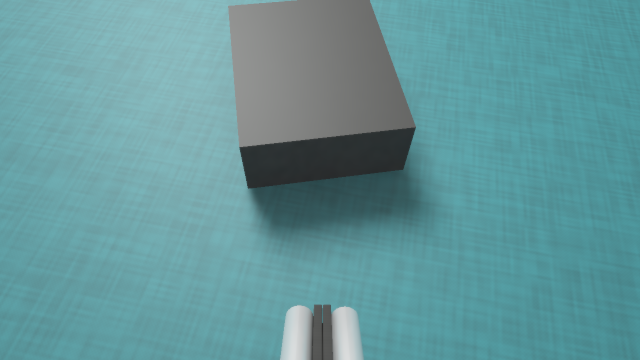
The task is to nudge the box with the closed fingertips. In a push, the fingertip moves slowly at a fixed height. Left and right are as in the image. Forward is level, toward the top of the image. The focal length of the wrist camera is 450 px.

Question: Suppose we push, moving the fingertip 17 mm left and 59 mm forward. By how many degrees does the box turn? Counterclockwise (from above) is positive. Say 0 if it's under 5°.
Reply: -11

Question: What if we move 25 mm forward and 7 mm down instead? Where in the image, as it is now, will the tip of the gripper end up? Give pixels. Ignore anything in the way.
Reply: (321, 246)

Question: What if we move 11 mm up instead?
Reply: (322, 310)

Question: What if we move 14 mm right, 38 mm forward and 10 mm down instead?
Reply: (362, 215)

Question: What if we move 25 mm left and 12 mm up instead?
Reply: (218, 308)

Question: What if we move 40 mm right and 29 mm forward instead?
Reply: (456, 224)
